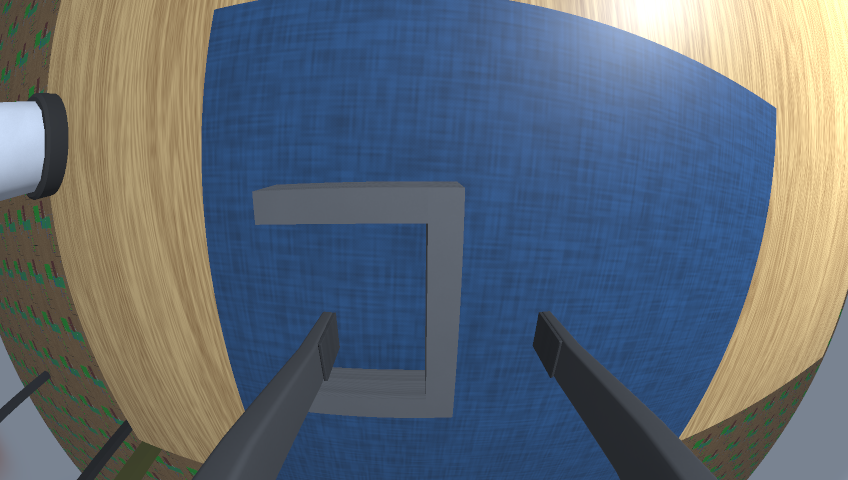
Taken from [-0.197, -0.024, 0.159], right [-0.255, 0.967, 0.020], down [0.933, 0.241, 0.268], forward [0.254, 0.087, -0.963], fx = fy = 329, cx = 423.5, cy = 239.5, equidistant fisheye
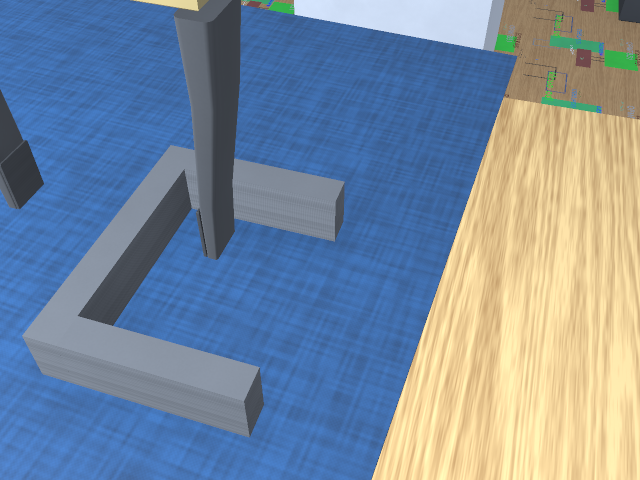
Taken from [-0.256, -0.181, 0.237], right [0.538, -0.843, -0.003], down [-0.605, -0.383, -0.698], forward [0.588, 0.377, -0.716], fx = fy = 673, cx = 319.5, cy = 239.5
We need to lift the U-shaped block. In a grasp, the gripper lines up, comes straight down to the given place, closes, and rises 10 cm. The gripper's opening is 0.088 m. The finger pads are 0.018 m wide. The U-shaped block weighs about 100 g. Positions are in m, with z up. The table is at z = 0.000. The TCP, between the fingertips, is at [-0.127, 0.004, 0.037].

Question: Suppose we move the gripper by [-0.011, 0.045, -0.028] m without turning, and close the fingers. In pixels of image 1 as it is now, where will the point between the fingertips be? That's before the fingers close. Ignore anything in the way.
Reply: [523, 303]

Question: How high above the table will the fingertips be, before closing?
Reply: 0.009 m

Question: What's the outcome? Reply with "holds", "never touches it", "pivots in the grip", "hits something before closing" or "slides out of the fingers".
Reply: hits something before closing

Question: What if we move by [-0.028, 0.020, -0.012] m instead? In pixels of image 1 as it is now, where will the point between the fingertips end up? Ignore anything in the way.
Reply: [497, 275]

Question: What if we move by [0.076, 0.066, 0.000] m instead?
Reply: [508, 452]
